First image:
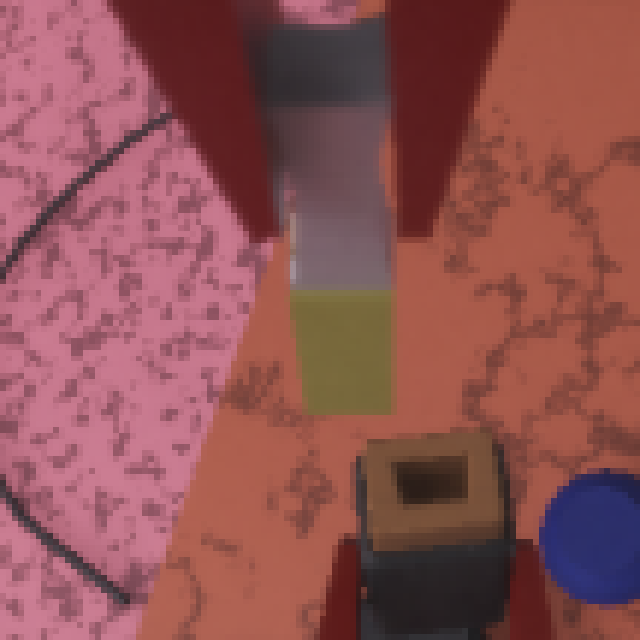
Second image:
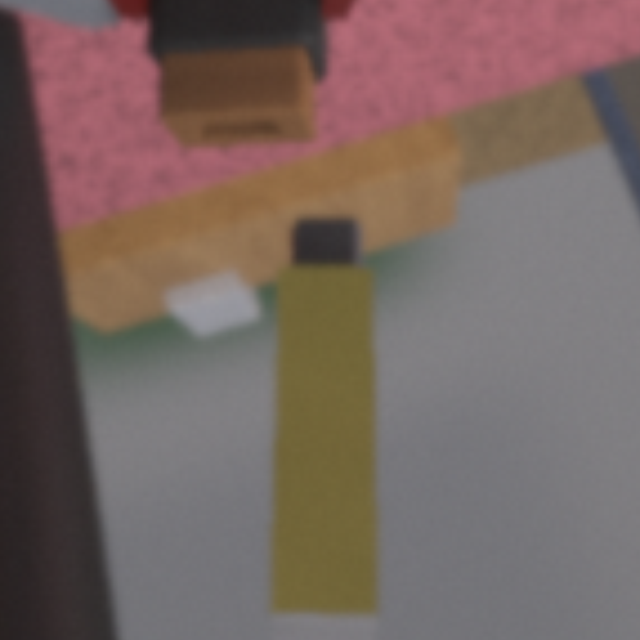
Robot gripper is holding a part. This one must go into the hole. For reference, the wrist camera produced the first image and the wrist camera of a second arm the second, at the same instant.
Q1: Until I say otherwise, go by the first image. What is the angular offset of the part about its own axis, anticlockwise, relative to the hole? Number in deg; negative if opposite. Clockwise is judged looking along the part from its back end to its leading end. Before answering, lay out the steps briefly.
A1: Across its leading end, its midline runs from (317,394) to (386,394)
Matched to the hole, that would run from (318,397) to (386,391)
So it's rolled about 6° clockwise
=> -6
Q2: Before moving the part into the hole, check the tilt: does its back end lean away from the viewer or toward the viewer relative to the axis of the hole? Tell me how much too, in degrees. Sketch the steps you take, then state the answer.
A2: If it were straight, the part would be seen about 23° from end-on
It's seen about 21° from end-on
Its back end leans 23 - 21 = 2° toward the viewer, so its leading end points away from the viewer
=> toward, 2°
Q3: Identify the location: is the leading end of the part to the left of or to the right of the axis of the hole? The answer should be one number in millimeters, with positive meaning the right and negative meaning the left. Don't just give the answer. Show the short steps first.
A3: Leading end at (352,394), hole at (433,478)
Gap along the axis ≈ 7.6 mm
Pushed straight in, it lands at (355,421)
Its miss has a component of 72.3 px to the left
Scale that way ≈ 9.02 px/mm
Offset = 72.3 / 9.02 = 8.0 mm
=> -8.0
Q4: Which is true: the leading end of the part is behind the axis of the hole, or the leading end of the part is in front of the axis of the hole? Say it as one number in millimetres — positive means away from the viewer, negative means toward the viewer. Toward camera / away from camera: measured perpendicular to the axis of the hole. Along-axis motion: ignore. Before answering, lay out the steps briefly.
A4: The first image: leading end at (352,394), hole at (433,478)
The second image: leading end at (326,221), hole at (239,131)
Let g be the gap along the axis, d the offset away from the first image's camera, and s the offset to the right in the first image
s ≈ -8.0 mm
In the first image it looks 8.9 mm out along the axis: 0.33 g + 0.94 d + 0.07 s = 8.9
In the second image it looks 9.1 mm out along the axis: 0.95 g + 0.3 d + 0.05 s = 9.1
Solving: g = 7.7 mm, d = 7.4 mm
=> +7.4
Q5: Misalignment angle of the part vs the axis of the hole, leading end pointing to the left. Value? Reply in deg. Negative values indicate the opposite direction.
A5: +1
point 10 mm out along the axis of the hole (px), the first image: (432,446)
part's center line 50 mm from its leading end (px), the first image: (336,166)
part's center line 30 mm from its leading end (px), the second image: (325,555)
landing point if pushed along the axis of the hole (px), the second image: (325,149)
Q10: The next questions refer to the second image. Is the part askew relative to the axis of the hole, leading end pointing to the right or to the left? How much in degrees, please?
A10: right, 2°
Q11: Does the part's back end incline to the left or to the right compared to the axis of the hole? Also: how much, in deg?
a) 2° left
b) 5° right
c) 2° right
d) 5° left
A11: a
